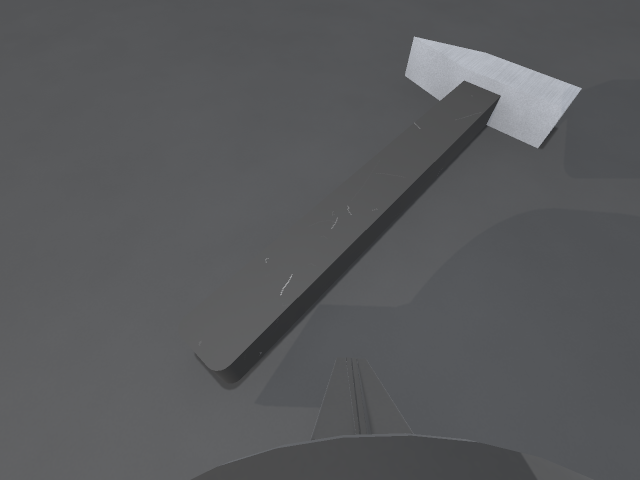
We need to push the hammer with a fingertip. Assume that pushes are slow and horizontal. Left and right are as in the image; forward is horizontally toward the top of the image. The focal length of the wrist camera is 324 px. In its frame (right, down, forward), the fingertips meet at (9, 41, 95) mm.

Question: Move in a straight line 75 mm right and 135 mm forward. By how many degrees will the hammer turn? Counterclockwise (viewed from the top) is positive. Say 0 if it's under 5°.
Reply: -14
